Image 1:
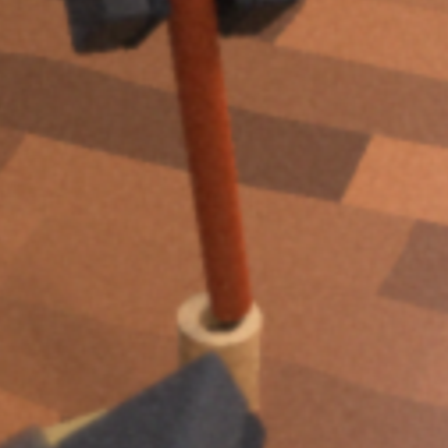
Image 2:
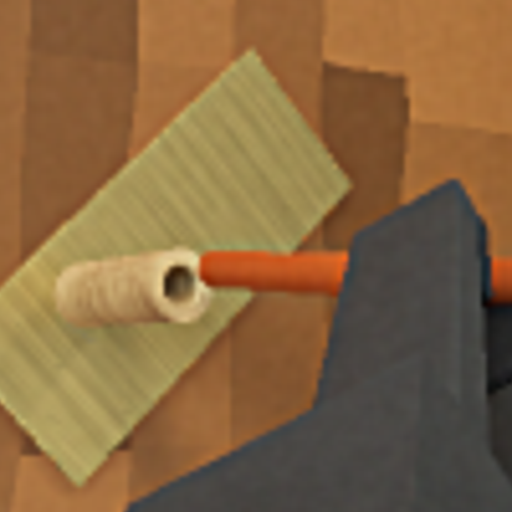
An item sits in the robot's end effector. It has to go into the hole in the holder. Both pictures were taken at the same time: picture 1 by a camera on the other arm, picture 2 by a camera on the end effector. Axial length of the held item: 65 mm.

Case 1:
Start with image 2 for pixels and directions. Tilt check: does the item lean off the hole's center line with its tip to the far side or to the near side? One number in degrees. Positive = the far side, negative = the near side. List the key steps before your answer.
Tip at (212, 269)
50 mm back along its center line: (451, 279)
If it were straight, that would be at (416, 243)
The difference has a component of 33.0 px to the far side
At about 5.98 px/mm, that's 33.0 / 5.98 = 5.5 mm
Its tail end leans asin(5.5 / 50) = 6° that way, so its tip points to the near side
Answer: -6

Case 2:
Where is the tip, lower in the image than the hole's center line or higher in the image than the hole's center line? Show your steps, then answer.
Tip at (212, 269), hole at (182, 285)
Gap along the axis ≈ 5.0 mm
Pushed straight in, it lands at (196, 271)
Its miss has a component of 12.6 px toward the top of the picture
Scale that way ≈ 6.31 px/mm
Offset = 12.6 / 6.31 = 2.0 mm
Answer: Higher

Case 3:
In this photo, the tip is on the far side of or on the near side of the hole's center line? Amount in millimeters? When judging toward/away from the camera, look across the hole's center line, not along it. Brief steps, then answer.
Image 2: tip at (212, 269), hole at (182, 285)
Image 1: tip at (231, 305), hole at (219, 317)
Let g be the gap along the axis, d the offset away from image 2's camera, and s the offset downward in image 2
s ≈ -2.0 mm
In image 2 it looks 5.0 mm out along the axis: 0.49 g + 0.87 d + 0.01 s = 5.0
In image 1 it looks 1.6 mm out along the axis: 0.75 g - 0.65 d + 0.1 s = 1.6
Solving: g = 5.0 mm, d = 3.0 mm
Answer: Far side, 3.0 mm

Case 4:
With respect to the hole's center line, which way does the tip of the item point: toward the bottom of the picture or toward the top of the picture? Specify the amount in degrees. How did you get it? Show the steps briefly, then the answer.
Tip at (212, 269)
50 mm back along its center line: (451, 279)
If it were straight, that would be at (416, 243)
The difference has a component of 40.3 px toward the bottom of the picture
At about 7.84 px/mm, that's 40.3 / 7.84 = 5.1 mm
Its tail end leans asin(5.1 / 50) = 6° that way, so its tip points toward the top of the picture
Answer: Up, 6°
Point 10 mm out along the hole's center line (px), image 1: (221, 262)
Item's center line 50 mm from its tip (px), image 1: (190, 15)
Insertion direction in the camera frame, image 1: [-0.04, 0.71, 0.70]
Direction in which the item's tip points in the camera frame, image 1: [0.08, 0.64, 0.76]
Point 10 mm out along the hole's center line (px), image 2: (214, 282)
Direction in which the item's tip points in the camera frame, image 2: [-0.72, 0.06, 0.69]
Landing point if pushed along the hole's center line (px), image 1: (230, 332)

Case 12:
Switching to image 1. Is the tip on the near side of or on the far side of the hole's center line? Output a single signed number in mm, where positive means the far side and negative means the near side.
-3.2
